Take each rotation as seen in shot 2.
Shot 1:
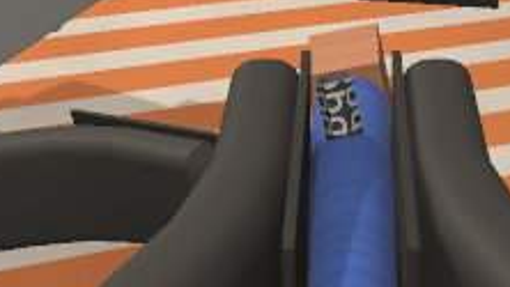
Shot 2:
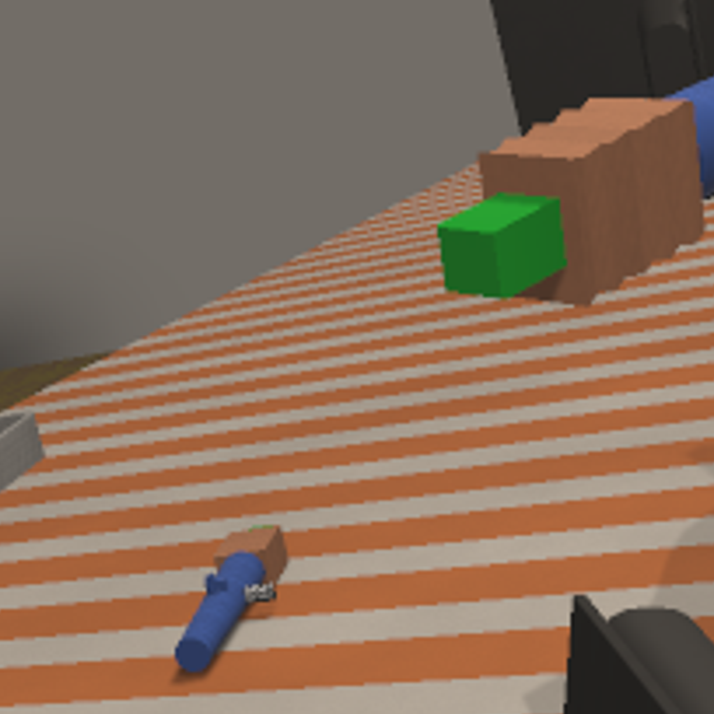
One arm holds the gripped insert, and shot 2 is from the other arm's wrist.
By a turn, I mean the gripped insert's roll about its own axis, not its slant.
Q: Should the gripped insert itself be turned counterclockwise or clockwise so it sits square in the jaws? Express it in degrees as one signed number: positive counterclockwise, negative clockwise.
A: 11
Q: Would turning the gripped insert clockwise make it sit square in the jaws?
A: no
